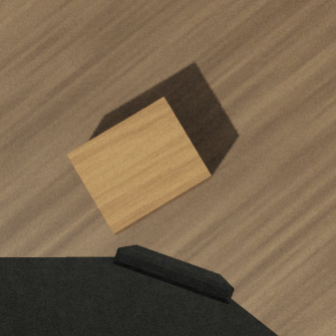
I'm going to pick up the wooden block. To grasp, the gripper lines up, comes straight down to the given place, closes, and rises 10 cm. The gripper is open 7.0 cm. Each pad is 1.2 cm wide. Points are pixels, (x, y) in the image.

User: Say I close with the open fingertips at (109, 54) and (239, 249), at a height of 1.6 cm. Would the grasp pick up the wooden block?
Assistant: Yes.
